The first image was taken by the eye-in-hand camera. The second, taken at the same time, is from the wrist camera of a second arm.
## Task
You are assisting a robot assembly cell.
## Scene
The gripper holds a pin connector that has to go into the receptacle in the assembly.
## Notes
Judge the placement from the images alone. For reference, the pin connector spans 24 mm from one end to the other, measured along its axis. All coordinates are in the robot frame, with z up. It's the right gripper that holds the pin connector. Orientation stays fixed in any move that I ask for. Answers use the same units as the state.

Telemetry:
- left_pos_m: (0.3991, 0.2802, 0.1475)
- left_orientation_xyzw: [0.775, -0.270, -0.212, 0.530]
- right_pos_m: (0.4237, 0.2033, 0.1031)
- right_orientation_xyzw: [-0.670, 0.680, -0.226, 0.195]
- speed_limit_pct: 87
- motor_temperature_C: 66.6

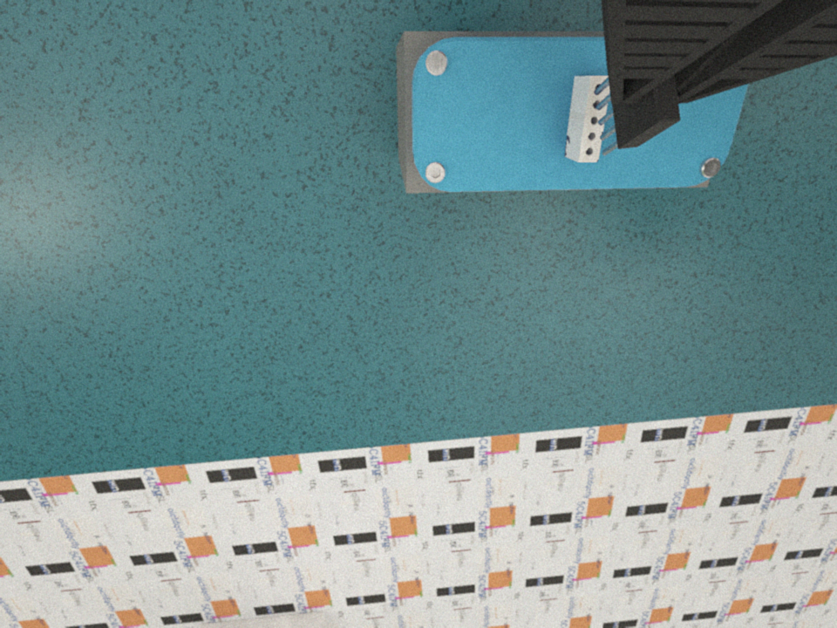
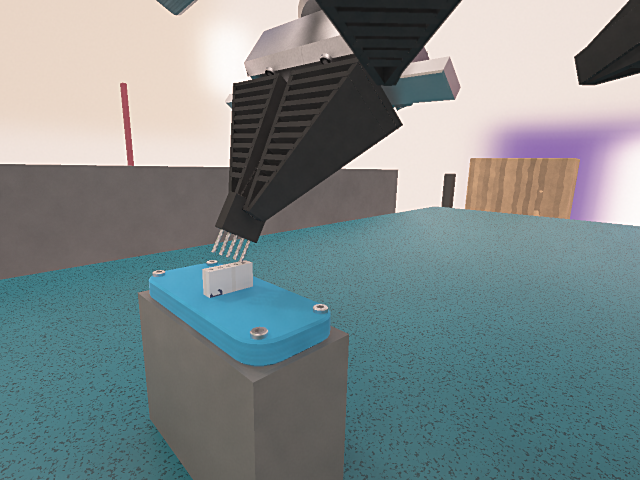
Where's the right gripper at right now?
(0.4237, 0.2033, 0.1031)

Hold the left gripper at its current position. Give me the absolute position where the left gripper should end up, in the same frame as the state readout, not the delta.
(0.3991, 0.2802, 0.1475)

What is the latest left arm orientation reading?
[0.775, -0.270, -0.212, 0.530]
